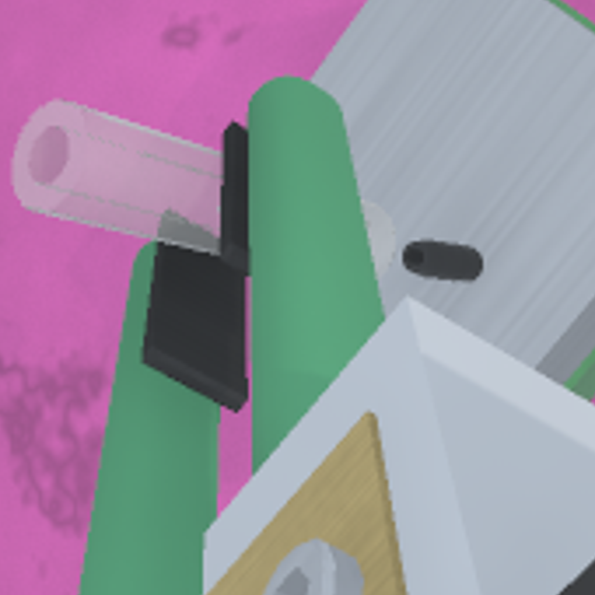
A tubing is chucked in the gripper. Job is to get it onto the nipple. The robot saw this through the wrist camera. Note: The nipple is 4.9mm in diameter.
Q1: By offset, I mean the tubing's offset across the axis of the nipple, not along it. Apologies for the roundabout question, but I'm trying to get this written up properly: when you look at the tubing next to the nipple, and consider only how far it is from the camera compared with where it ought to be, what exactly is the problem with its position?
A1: It's too far from the camera

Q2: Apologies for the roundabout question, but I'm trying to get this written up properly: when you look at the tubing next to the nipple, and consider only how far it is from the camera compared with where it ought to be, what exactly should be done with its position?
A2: Move it closer to the camera

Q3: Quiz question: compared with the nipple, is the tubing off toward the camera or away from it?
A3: Away from it

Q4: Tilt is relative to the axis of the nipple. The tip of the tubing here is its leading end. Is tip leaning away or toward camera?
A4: toward

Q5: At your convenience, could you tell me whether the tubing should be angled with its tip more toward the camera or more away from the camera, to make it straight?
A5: Away

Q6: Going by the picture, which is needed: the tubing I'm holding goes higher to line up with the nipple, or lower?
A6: lower

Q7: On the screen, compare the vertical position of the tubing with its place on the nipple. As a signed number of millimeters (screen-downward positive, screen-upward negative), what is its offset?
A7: -0.6 mm

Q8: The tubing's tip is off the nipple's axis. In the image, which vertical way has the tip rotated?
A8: Down

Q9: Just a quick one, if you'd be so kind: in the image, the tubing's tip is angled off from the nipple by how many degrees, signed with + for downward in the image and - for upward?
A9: +5°
